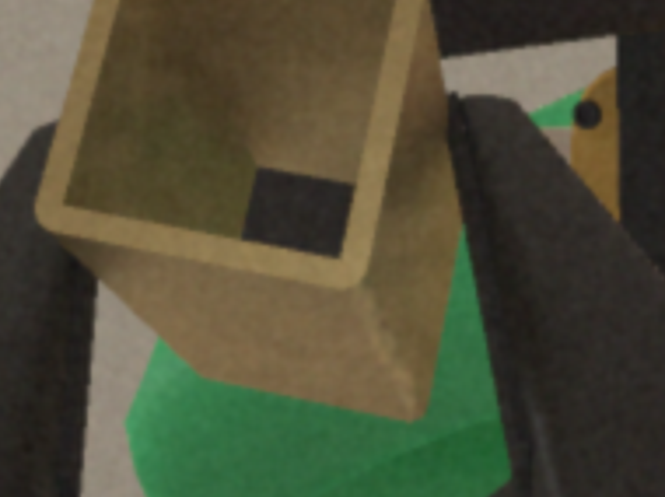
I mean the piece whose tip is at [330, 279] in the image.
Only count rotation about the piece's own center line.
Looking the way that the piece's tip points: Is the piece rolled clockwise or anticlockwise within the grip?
Clockwise
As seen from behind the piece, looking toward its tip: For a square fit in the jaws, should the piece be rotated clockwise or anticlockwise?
Anticlockwise
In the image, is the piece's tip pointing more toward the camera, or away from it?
Away
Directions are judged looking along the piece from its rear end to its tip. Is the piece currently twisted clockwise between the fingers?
Yes
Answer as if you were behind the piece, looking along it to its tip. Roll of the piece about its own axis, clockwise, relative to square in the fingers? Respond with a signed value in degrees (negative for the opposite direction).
16
